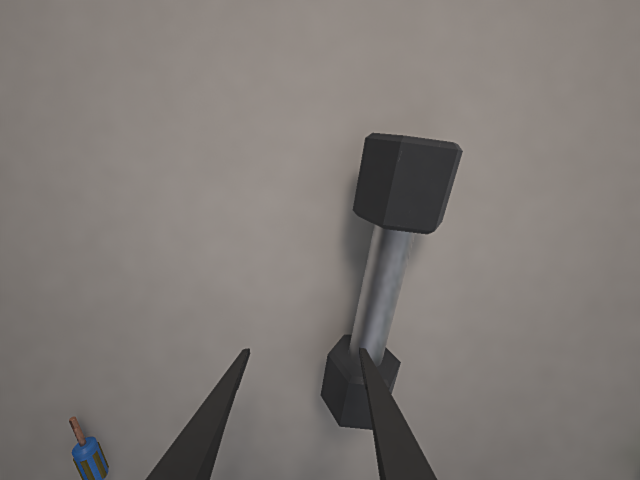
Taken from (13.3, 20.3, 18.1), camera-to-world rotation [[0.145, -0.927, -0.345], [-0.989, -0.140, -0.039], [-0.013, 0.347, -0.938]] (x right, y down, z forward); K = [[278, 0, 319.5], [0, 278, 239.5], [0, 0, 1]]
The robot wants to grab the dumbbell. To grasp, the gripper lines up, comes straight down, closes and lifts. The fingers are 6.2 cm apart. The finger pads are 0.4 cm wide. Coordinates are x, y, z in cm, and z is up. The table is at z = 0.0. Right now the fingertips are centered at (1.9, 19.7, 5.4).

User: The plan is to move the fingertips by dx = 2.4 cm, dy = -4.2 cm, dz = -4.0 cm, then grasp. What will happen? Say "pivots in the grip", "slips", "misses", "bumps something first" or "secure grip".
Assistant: secure grip
